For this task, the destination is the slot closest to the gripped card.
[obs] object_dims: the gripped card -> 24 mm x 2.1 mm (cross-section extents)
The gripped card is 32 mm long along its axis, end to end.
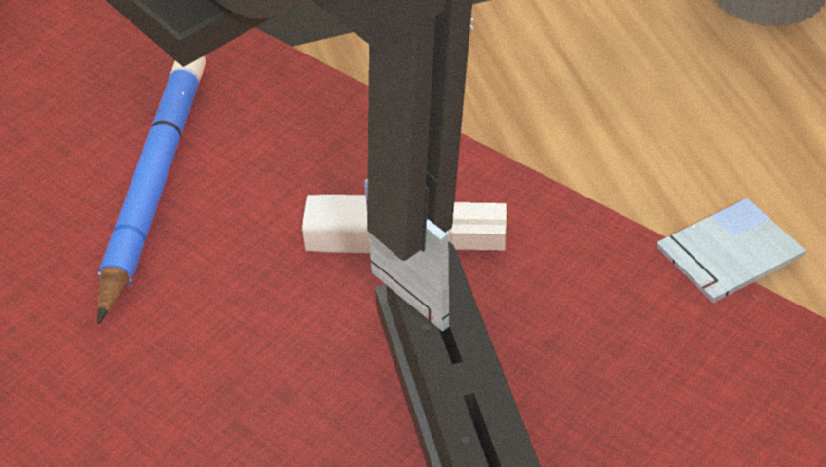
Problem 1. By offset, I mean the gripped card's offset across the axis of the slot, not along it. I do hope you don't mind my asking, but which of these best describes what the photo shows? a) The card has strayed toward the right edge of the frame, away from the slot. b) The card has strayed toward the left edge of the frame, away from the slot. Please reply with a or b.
b
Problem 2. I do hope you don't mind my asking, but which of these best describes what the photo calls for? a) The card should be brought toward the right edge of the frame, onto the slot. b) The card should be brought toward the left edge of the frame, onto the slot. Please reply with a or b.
a
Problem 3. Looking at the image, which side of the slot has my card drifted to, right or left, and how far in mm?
Left, 7.5 mm
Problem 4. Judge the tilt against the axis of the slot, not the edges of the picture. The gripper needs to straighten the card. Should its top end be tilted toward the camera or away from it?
away
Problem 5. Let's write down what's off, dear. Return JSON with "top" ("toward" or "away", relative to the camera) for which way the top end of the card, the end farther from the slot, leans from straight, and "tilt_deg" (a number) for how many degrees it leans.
{"top": "toward", "tilt_deg": 3}
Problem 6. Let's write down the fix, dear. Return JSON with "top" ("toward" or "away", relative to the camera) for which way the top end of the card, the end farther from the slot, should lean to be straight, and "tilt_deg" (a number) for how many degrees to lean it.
{"top": "away", "tilt_deg": 3}
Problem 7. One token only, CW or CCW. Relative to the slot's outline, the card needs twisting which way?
CW
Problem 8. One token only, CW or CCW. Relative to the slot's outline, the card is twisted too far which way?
CCW
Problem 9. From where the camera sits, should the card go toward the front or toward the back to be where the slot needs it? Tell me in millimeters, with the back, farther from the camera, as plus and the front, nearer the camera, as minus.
+2.0 mm
